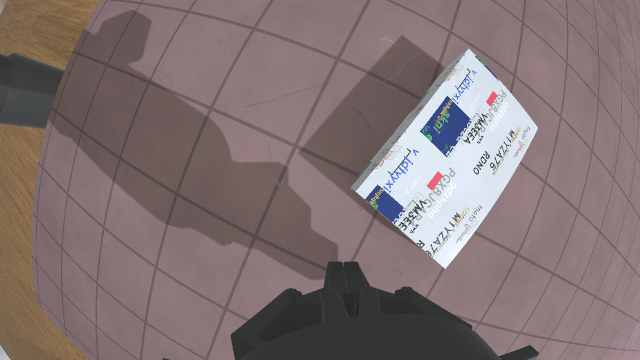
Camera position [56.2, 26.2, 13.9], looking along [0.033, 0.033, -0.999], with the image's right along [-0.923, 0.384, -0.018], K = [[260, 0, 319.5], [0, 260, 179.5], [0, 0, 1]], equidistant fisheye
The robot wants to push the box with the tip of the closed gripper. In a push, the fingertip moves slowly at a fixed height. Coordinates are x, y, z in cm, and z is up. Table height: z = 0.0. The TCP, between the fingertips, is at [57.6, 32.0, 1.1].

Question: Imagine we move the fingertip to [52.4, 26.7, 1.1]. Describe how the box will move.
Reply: It slides, and turns clockwise by about 25° (seen from above).

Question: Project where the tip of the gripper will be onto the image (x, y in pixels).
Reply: [398, 149]

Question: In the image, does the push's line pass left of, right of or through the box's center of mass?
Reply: Left of it

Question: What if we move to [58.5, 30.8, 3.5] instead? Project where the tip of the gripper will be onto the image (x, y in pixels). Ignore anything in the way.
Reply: [316, 286]

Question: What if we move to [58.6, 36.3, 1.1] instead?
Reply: [352, 343]

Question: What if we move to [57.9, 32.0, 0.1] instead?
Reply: [336, 274]

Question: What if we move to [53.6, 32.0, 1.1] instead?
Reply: [411, 250]

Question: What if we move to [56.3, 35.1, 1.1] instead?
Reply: [383, 315]
